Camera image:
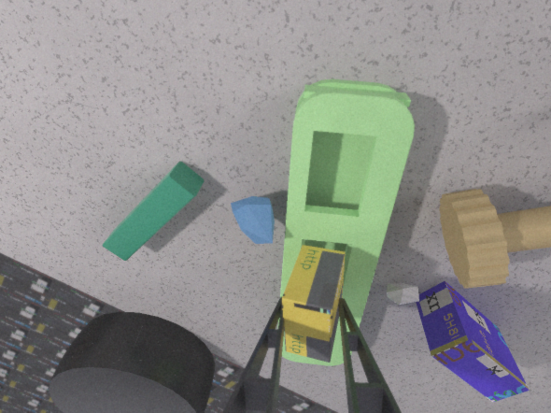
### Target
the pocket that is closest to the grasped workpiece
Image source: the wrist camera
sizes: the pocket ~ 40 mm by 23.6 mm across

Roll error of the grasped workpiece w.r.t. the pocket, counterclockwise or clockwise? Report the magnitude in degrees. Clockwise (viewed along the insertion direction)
counterclockwise, 6 deg
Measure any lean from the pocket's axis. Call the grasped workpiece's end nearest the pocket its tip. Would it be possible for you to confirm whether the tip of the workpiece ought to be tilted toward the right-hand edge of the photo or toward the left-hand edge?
It ought to be tilted toward the left-hand edge.
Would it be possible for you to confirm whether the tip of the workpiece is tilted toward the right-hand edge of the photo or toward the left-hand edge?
It is tilted toward the right-hand edge.
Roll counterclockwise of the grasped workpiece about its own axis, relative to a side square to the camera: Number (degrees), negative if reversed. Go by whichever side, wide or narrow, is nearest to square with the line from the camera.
10
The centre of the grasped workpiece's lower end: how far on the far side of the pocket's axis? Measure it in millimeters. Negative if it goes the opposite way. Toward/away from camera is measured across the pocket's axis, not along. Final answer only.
-2.2
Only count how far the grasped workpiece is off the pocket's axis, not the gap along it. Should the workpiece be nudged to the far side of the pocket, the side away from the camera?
Yes
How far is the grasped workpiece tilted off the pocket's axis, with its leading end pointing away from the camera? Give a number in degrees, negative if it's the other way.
1
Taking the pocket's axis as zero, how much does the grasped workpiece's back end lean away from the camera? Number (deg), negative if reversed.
-1
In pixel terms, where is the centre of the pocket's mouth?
[322, 270]
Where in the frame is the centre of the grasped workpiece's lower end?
[323, 274]
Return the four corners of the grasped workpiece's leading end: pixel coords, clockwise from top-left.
[303, 245], [343, 251], [340, 301], [304, 294]
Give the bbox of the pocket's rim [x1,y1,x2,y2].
[299, 242, 348, 295]
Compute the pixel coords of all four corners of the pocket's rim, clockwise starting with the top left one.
[305, 242], [348, 246], [337, 295], [299, 291]
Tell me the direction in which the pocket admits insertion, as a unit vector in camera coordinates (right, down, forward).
[0.09, -0.54, 0.84]
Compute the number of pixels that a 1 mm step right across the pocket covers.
1.7
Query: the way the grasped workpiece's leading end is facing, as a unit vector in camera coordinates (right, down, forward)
[0.29, -0.51, 0.81]
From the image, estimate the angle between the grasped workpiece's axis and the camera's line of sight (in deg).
46 deg
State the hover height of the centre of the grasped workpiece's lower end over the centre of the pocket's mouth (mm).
5.3 mm
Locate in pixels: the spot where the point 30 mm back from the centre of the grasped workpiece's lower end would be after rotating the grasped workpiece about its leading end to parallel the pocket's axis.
[323, 320]
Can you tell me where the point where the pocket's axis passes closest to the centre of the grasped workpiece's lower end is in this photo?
[322, 277]
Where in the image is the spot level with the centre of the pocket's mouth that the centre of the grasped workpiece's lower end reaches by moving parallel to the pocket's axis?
[323, 267]
